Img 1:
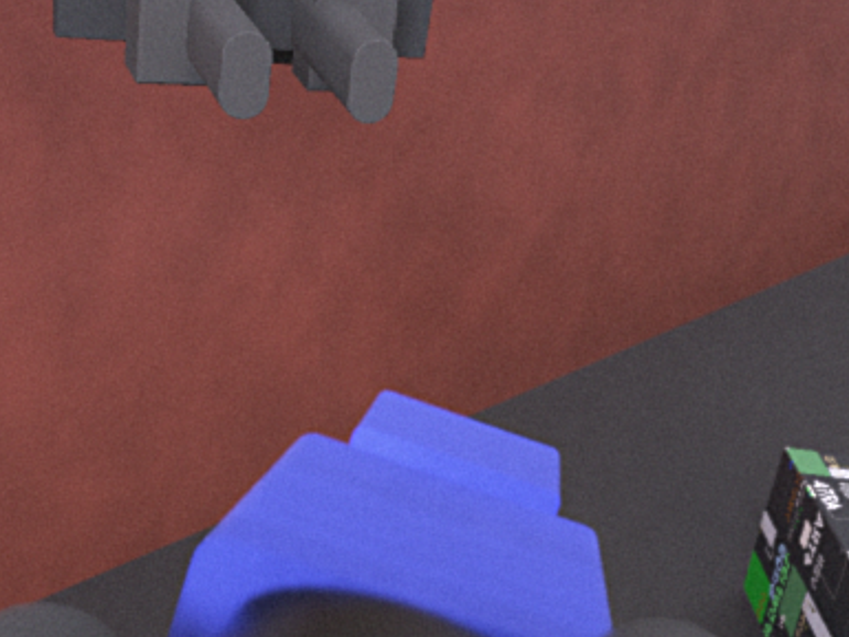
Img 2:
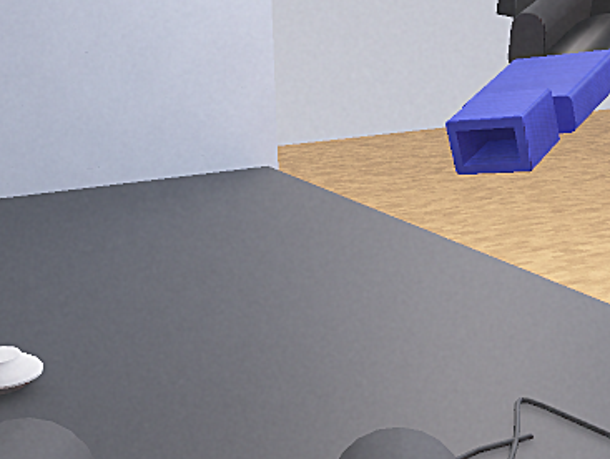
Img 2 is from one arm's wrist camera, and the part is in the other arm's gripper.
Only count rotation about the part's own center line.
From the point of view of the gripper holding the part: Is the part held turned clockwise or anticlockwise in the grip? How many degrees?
18° clockwise
